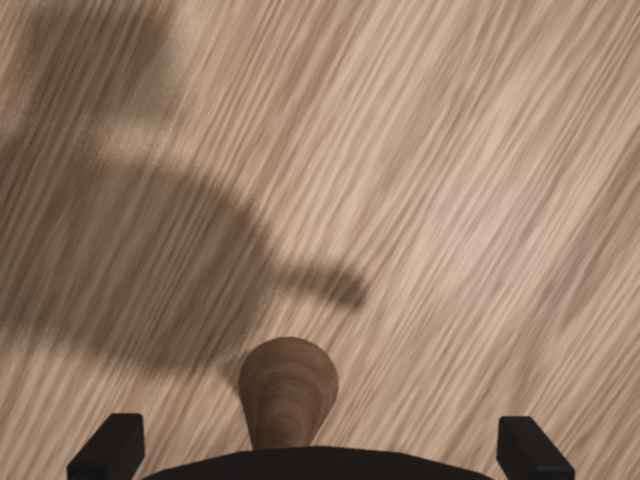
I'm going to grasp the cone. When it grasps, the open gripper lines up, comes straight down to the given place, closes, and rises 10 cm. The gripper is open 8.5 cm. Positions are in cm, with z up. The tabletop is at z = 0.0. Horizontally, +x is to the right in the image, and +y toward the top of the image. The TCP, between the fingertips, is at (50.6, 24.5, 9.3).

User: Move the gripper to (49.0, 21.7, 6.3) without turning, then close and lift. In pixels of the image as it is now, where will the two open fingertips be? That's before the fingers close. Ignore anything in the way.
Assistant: (133, 467) and (407, 469)

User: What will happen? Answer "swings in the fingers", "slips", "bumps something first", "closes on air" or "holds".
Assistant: holds
